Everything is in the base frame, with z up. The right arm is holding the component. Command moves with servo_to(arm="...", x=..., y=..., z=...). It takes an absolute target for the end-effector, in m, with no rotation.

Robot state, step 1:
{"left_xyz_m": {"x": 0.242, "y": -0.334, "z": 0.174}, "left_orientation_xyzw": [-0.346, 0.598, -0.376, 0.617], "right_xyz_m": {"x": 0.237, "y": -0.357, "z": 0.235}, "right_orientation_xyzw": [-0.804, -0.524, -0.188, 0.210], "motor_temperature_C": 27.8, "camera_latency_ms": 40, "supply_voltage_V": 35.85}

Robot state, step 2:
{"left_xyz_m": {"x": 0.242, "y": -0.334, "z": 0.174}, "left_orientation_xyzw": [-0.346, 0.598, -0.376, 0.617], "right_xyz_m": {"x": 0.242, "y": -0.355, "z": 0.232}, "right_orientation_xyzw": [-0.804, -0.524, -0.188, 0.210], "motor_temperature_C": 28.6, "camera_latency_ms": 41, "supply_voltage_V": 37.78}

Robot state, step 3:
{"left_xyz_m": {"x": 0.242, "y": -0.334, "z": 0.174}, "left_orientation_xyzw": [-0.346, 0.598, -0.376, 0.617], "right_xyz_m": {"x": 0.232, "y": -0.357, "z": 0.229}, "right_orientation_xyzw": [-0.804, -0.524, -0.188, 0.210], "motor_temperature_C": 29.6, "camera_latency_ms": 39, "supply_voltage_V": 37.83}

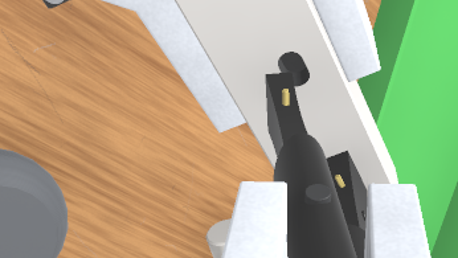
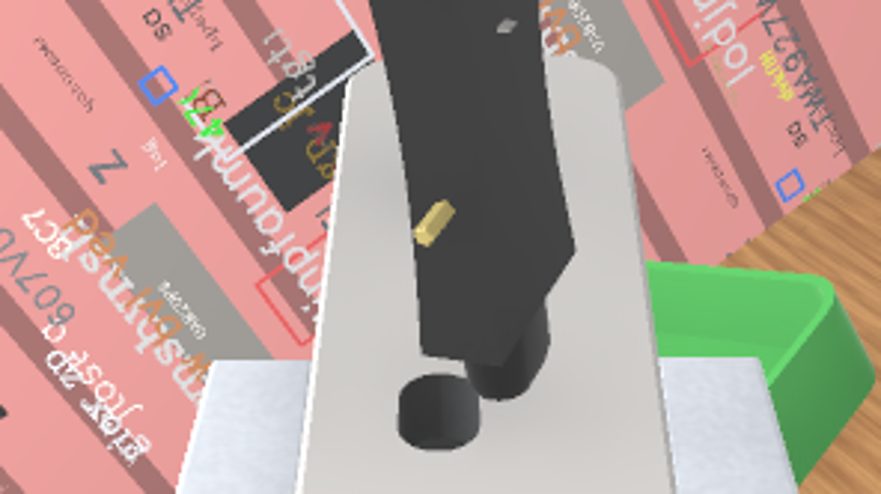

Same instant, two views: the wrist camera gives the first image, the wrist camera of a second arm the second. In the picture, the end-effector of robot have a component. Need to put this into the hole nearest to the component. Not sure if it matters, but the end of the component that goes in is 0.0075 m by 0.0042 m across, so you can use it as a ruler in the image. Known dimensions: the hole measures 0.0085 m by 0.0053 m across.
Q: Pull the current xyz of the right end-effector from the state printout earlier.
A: {"x": 0.232, "y": -0.357, "z": 0.229}
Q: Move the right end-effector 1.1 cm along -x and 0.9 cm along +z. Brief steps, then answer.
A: Now at {"x": 0.232, "y": -0.357, "z": 0.229}
Move by {"x": -0.011, "y": 0.000, "z": 0.009}
x: 0.232 - 0.011 = 0.221
y: -0.357 + 0.000 = -0.357
z: 0.229 + 0.009 = 0.238
Final answer: servo_to(arm="right", x=0.221, y=-0.357, z=0.238)
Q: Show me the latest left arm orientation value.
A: [-0.346, 0.598, -0.376, 0.617]
